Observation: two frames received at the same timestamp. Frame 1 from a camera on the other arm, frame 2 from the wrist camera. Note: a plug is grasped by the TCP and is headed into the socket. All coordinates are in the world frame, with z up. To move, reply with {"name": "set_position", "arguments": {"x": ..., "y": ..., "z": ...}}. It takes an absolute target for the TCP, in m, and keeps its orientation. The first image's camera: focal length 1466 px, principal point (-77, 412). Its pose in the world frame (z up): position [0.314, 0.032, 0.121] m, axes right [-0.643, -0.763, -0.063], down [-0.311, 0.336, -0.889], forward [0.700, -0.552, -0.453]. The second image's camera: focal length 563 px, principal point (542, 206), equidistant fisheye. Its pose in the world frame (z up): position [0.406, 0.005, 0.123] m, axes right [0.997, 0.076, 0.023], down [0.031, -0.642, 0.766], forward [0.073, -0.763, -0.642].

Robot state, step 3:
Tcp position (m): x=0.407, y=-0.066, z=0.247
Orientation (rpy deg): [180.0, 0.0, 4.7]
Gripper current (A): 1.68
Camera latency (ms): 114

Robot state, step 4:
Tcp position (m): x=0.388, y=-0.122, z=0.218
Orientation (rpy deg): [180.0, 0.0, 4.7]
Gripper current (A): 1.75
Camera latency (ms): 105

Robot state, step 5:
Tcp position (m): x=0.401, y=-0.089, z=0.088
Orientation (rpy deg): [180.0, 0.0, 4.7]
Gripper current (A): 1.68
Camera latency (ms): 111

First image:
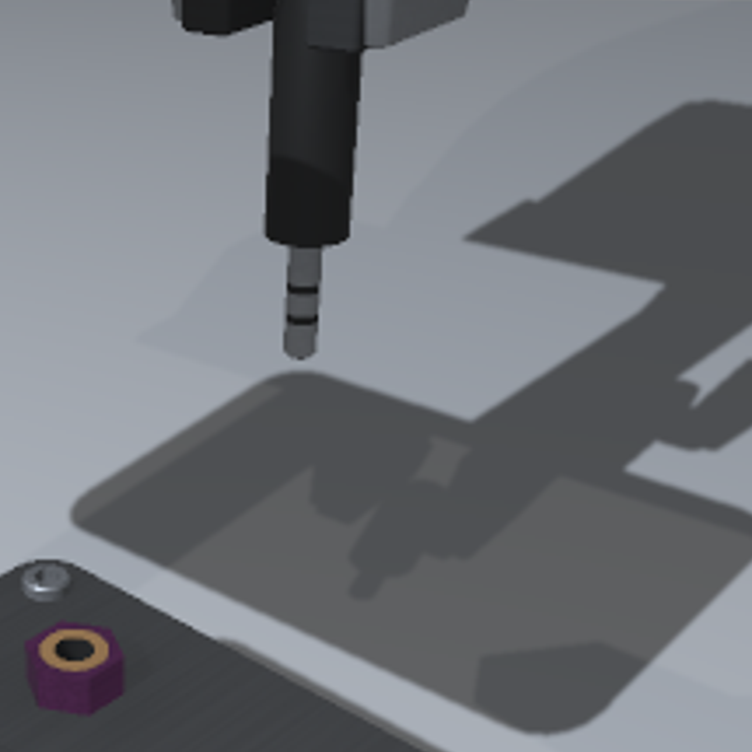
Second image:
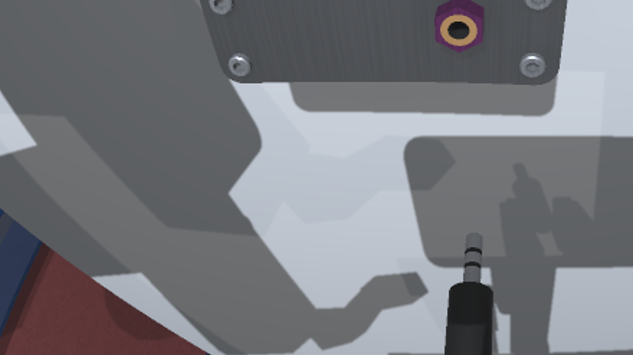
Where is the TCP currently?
x=0.401, y=-0.089, z=0.088

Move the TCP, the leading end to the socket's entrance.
{"name": "set_position", "arguments": {"x": 0.397, "y": -0.050, "z": 0.071}}
